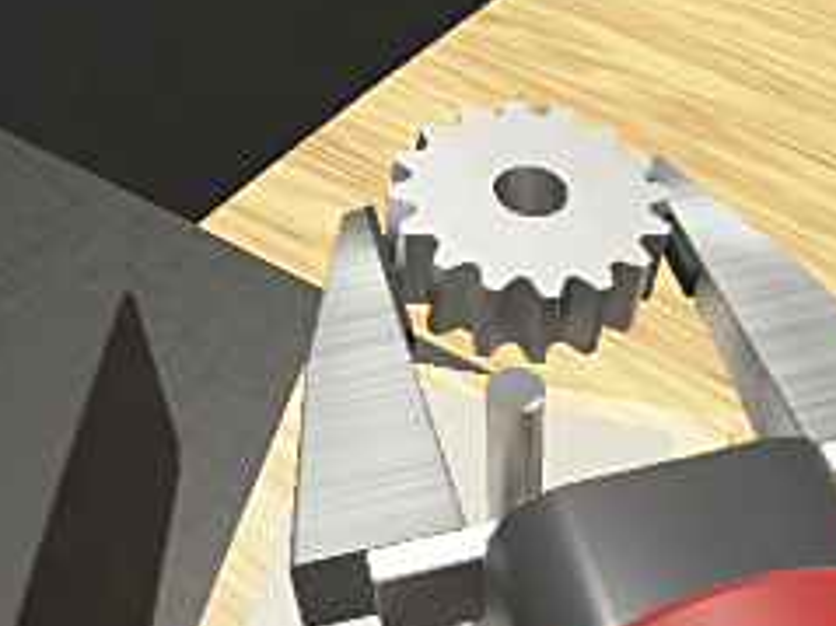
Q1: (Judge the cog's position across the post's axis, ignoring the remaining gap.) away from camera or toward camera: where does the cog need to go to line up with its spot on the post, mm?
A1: toward camera, 2.3 mm

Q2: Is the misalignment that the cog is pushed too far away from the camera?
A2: Yes

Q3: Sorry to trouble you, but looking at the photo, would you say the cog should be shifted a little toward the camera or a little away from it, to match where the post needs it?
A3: toward

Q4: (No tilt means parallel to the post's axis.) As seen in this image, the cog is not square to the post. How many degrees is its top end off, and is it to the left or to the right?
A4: 6 degrees, to the right

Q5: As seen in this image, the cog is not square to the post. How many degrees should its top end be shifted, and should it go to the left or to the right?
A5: 6 degrees, to the left
